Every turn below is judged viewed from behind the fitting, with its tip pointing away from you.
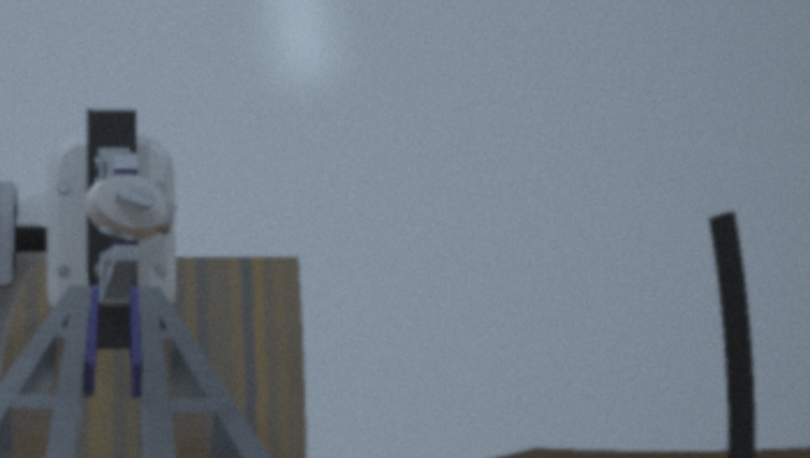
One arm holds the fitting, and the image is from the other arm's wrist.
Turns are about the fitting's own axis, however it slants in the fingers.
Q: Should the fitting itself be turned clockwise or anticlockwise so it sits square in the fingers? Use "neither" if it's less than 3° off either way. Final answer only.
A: Clockwise
